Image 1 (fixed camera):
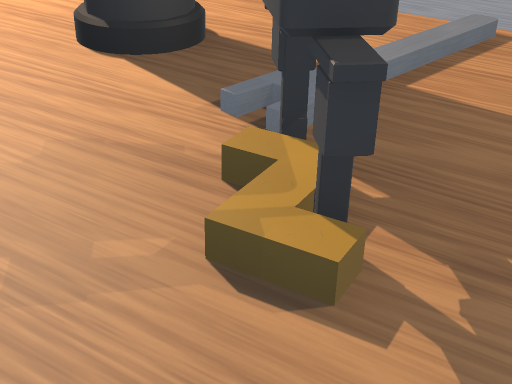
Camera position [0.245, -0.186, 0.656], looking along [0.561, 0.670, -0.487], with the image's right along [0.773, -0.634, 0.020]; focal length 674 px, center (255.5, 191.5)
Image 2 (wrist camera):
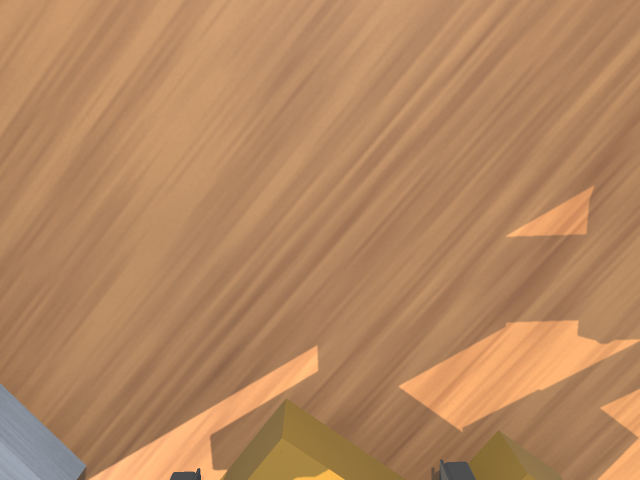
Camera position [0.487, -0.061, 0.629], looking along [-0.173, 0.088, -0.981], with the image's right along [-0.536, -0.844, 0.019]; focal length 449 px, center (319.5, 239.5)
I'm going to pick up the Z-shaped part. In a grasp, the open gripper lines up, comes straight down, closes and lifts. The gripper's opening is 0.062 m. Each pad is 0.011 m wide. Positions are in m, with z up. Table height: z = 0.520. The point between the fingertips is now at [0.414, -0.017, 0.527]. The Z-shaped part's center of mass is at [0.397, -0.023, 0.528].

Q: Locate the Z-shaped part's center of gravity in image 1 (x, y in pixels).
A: [285, 201]
